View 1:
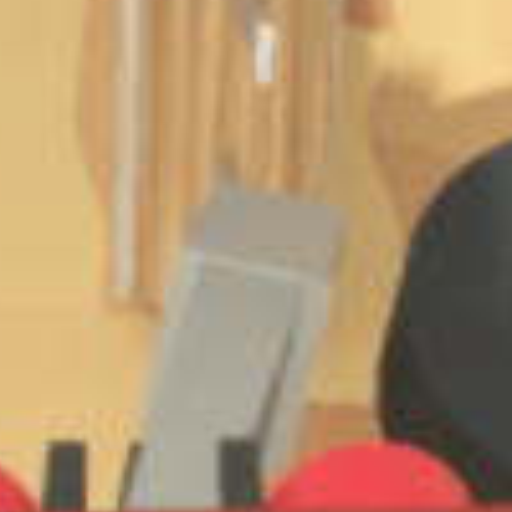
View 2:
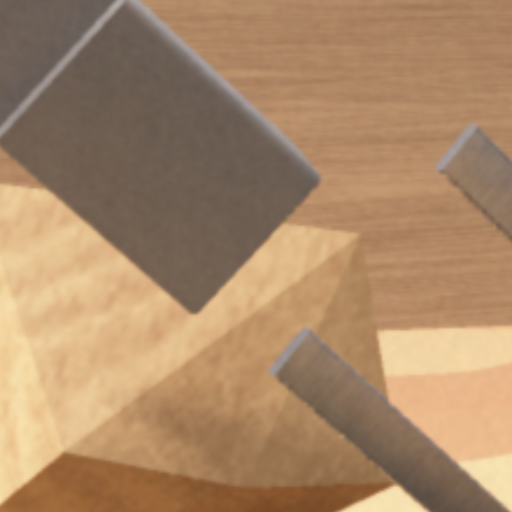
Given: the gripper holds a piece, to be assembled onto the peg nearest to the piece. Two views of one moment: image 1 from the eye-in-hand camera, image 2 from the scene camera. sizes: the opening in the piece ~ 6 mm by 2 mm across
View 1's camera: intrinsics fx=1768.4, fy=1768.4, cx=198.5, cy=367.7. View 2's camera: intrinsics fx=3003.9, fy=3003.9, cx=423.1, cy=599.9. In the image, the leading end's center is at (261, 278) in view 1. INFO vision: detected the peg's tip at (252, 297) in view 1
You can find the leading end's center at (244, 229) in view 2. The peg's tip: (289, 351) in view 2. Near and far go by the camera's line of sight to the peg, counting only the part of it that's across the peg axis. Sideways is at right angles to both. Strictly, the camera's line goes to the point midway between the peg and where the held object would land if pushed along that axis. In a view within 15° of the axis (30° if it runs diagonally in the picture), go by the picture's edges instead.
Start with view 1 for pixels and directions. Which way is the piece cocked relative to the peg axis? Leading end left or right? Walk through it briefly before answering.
Leading end at (261, 278)
50 mm back along its center line: (190, 484)
If it were straight, that would be at (307, 495)
The difference has a component of 112.8 px left
At about 14.68 px/mm, that's 112.8 / 14.68 = 7.7 mm
Its rear end leans asin(7.7 / 50) = 9° that way, so its leading end points right
So: right

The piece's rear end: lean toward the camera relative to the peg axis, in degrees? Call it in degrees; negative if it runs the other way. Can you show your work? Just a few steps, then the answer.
Leading end at (261, 278)
50 mm back along its center line: (190, 484)
If it were straight, that would be at (307, 495)
The difference has a component of 29.6 px toward the camera
At about 13.43 px/mm, that's 29.6 / 13.43 = 2.2 mm
Its rear end leans asin(2.2 / 50) = 3° that way, so its leading end points away from the camera
So: 3

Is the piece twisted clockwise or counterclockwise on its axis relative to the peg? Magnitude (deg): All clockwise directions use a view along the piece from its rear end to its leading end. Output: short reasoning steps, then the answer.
Across its leading end, its midline runs from (194, 262) to (328, 294)
Matched to the peg, that would run from (193, 273) to (330, 283)
So it's rolled about 10° clockwise
So: clockwise, 10 degrees

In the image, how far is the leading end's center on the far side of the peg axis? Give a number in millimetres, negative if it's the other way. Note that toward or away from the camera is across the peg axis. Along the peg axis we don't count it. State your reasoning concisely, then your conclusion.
View 1: leading end at (261, 278), peg at (252, 297)
View 2: leading end at (244, 229), peg at (289, 351)
Let g be the gap along the axis, d the offset away from view 1's camera, and s the offset to the right in view 1
s ≈ 1.3 mm
In view 1 it looks -1.6 mm out along the axis: 0.31 g + 0.95 d - 0.01 s = -1.6
In view 2 it looks 10.3 mm out along the axis: 0.85 g - 0.16 d - 0.49 s = 10.3
Solving: g = 11.8 mm, d = -5.5 mm
So: -5.5

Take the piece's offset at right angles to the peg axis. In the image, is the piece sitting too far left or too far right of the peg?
Right

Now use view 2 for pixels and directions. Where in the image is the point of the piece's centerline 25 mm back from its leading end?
(42, 48)

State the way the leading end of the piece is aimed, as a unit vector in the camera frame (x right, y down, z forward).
[0.68, 0.58, 0.46]

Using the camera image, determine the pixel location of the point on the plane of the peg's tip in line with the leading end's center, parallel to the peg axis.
(326, 304)

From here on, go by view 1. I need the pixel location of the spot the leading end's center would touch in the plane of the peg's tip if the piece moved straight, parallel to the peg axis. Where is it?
(254, 244)
